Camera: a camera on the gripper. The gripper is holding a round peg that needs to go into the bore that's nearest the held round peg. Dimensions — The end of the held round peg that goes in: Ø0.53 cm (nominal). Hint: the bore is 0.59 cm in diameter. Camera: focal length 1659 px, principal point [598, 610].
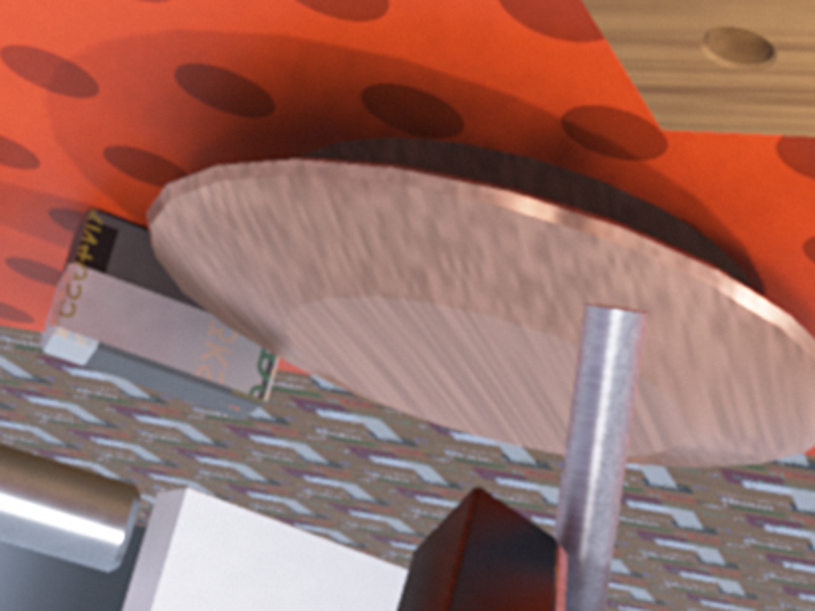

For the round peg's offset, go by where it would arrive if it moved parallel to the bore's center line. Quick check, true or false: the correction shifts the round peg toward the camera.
True

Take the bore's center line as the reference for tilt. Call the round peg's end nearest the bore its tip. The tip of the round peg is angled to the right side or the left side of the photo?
It is angled to the left side.

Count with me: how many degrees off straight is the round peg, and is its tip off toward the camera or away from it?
23 degrees, toward the camera.

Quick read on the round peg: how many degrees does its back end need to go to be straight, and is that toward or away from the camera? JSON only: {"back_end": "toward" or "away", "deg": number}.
{"back_end": "toward", "deg": 23}

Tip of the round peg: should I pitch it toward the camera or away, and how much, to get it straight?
Away, 23°

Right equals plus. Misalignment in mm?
-4.6 mm
